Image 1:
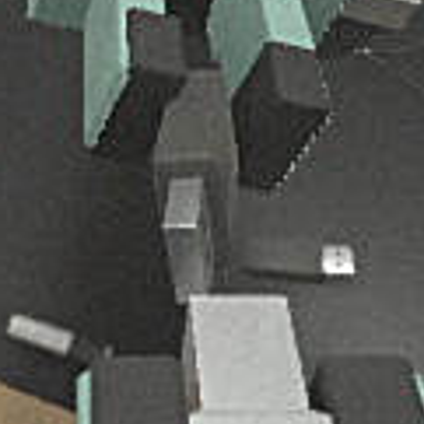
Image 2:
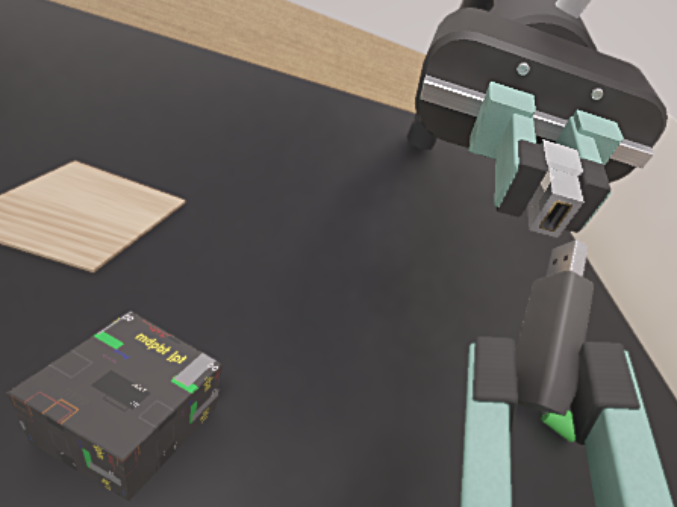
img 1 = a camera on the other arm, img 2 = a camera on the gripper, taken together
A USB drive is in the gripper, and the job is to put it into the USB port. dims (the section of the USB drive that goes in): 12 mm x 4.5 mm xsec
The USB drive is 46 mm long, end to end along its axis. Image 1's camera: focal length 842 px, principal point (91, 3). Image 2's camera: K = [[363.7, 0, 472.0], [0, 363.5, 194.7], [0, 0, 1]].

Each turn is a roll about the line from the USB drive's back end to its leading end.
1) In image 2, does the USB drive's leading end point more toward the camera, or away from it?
Away
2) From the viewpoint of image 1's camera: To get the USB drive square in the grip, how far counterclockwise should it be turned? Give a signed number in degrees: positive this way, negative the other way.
-28
